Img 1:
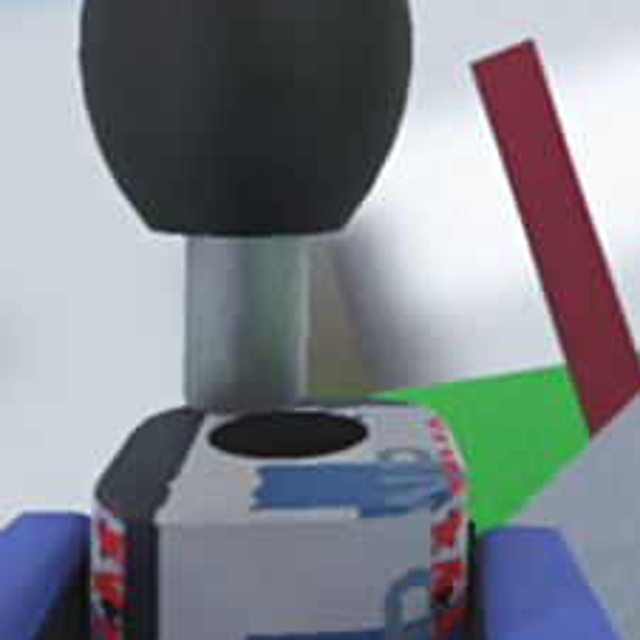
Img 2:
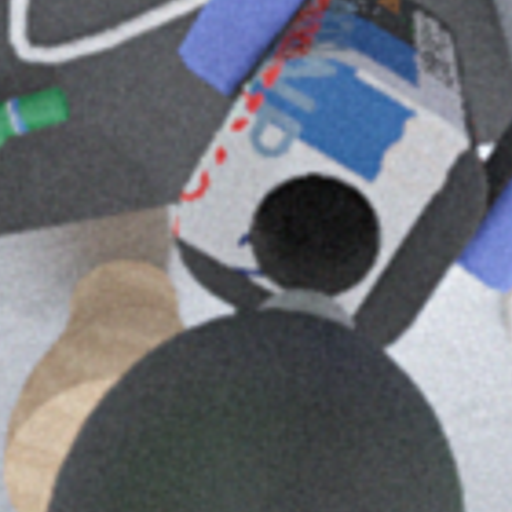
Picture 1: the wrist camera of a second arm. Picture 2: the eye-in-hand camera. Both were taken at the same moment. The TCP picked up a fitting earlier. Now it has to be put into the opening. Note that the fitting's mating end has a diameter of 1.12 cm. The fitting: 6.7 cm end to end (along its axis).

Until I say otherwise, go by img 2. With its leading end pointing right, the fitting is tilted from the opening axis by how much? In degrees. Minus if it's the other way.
0.5

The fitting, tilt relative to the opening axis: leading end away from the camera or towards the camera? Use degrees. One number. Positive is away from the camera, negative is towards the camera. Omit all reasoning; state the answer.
0.0

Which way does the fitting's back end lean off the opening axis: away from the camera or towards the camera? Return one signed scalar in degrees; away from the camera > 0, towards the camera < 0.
0.0

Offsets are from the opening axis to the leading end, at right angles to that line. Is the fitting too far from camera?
Yes

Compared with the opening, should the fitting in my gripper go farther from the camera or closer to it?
It should go closer to the camera.

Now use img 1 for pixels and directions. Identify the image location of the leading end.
(244, 398)

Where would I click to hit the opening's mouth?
(289, 433)

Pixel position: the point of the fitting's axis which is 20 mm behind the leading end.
(248, 181)

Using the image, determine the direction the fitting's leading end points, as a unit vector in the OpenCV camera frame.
[-0.01, 1.00, -0.04]

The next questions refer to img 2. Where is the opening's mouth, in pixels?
(315, 236)

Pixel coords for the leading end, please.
(302, 340)

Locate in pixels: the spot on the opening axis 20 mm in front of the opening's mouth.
(296, 321)

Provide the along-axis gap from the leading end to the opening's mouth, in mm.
0.2

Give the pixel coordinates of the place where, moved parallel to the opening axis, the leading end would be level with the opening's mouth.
(302, 339)

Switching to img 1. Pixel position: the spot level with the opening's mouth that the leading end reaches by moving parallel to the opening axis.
(244, 400)

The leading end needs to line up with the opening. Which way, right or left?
right
